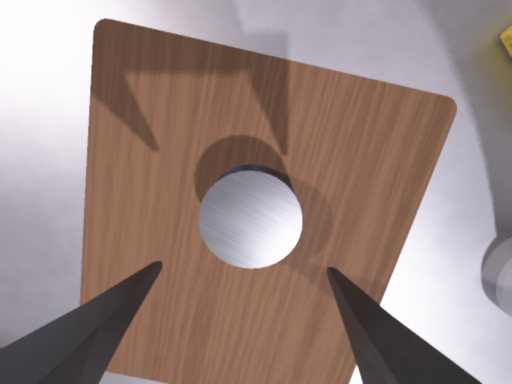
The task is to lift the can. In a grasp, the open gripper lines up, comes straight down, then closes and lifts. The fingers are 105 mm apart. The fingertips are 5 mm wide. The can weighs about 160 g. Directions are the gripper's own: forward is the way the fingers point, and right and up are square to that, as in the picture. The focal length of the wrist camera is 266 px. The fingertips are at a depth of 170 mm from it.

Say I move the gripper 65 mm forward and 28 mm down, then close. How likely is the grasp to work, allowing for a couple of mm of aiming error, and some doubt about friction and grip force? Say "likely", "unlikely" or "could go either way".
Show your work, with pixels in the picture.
Open fingertips: (191, 254) and (308, 258)
Their height above the table: 23 mm
Way in: clear.
The fingers overlap it by 12 mm from their tips.
They meet a corner or a slope.
That's too steep for friction to hold.
Answer: unlikely
